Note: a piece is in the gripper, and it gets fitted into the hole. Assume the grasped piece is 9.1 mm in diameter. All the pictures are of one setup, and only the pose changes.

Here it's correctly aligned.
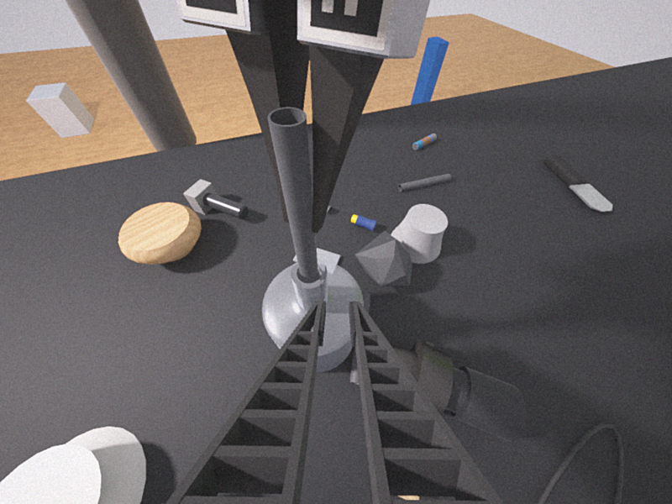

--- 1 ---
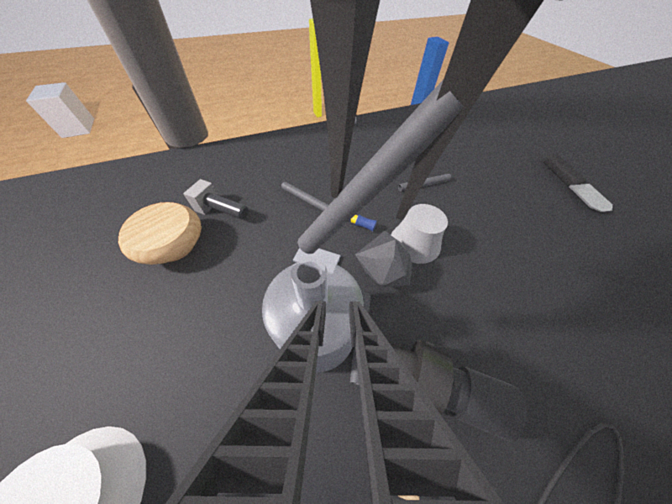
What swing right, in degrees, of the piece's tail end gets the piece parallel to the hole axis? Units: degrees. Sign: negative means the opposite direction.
-31
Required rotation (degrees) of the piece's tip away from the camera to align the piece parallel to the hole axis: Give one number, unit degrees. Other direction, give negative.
-8
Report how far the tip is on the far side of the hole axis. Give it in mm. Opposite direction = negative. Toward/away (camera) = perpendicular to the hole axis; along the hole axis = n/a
3
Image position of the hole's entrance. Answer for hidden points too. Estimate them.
(309, 272)
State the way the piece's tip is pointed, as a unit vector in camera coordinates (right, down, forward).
[-0.55, 0.45, 0.71]

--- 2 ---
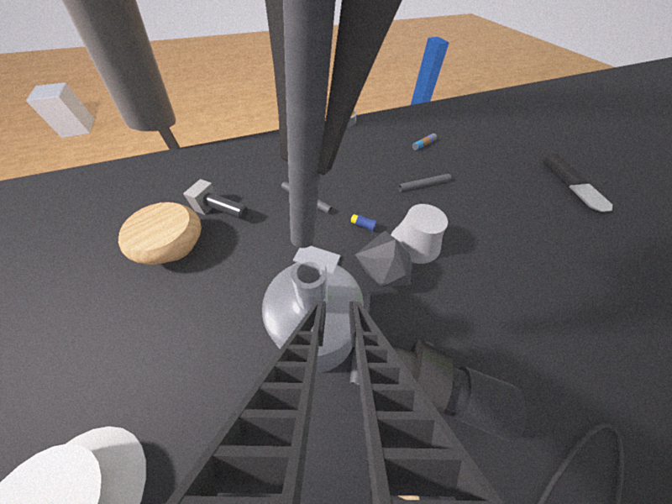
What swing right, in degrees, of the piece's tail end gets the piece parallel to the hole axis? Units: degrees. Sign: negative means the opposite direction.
-7
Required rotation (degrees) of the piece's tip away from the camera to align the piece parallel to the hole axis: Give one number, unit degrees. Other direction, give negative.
2
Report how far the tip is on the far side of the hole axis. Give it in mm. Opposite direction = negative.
-2
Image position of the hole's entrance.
(309, 272)
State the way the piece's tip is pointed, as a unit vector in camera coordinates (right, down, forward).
[-0.13, 0.60, 0.79]

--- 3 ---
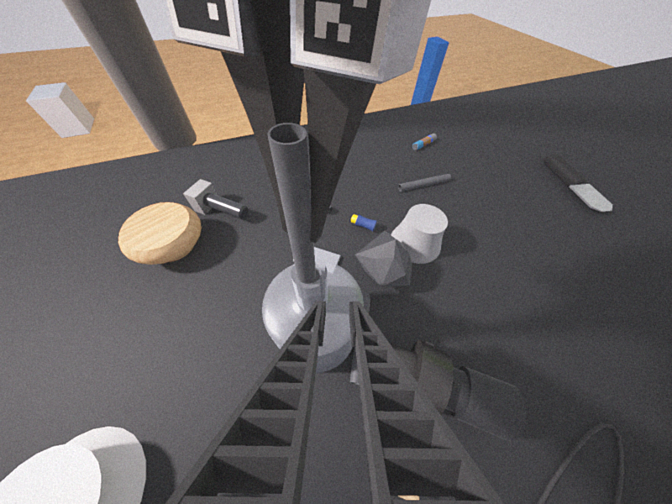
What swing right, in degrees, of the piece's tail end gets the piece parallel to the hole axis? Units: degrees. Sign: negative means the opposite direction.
-1
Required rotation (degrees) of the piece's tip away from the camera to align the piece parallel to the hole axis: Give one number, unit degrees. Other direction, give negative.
-1
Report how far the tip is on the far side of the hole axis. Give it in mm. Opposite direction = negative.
-2
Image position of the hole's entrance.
(309, 272)
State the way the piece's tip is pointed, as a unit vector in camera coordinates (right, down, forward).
[-0.04, 0.55, 0.83]

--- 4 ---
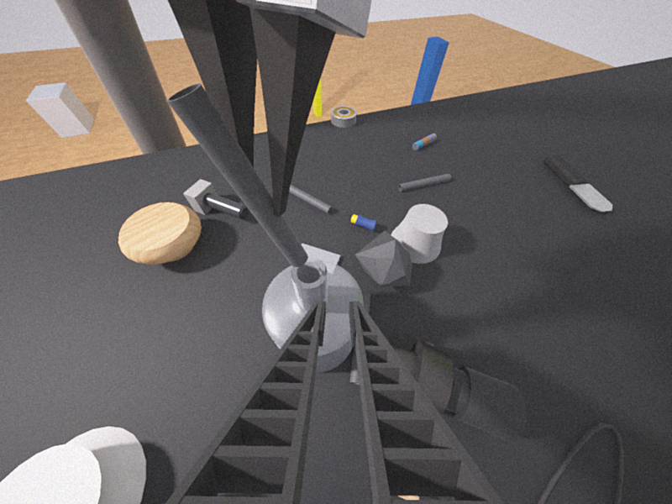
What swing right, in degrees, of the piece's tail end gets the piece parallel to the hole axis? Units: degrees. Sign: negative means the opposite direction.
16
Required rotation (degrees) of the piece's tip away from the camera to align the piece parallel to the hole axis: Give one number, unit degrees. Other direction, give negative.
7
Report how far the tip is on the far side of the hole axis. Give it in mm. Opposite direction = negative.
3
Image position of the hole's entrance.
(309, 272)
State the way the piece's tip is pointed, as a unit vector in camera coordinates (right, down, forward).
[0.27, 0.59, 0.76]

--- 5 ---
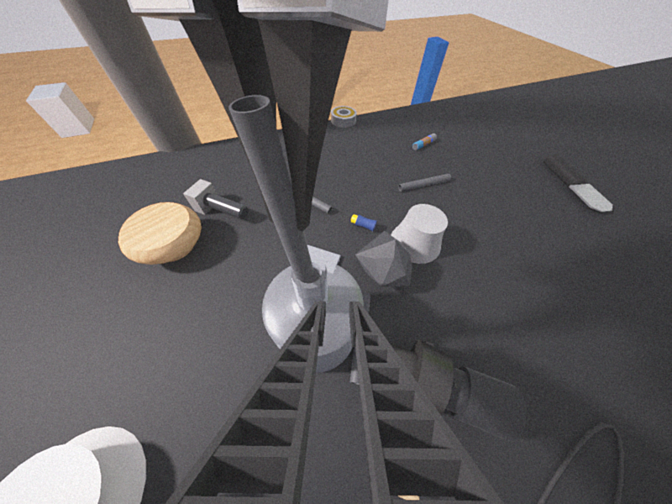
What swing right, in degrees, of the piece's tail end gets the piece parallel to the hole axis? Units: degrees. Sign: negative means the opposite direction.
5
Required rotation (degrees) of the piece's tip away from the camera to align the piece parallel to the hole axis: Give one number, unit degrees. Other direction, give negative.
3
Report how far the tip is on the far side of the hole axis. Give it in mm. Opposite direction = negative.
-3
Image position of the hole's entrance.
(309, 272)
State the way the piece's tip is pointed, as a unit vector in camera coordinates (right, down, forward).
[0.07, 0.60, 0.80]

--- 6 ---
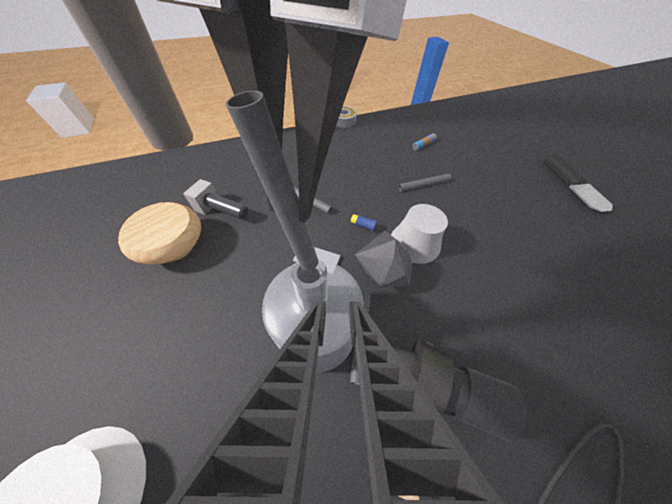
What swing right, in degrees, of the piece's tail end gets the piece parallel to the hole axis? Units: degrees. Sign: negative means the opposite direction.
8
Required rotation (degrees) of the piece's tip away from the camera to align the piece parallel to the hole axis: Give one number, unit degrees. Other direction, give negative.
3
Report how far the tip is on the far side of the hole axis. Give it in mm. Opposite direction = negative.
2
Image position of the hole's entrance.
(309, 272)
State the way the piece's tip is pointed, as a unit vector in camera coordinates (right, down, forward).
[0.13, 0.58, 0.81]
